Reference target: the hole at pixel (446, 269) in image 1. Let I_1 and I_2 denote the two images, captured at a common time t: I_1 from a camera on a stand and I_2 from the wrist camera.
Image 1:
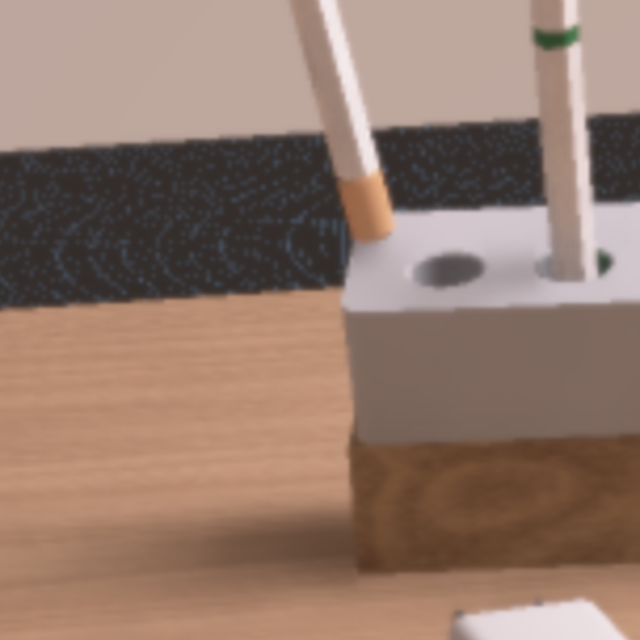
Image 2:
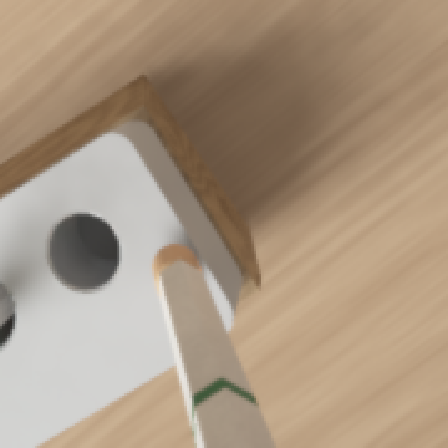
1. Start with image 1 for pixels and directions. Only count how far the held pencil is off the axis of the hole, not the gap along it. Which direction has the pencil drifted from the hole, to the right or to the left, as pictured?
It has drifted to the left.
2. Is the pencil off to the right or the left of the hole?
It's off to the left.
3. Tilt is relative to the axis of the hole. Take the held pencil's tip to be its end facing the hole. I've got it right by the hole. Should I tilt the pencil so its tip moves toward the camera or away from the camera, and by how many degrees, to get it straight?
Tip away from the camera, 8°
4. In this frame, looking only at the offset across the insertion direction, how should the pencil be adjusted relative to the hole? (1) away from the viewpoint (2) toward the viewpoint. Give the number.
2
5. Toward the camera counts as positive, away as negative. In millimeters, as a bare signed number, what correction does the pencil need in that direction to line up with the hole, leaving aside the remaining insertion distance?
11
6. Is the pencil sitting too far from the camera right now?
Yes
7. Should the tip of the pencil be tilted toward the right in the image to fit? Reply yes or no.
no
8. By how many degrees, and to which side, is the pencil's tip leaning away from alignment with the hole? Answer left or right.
8 degrees, right
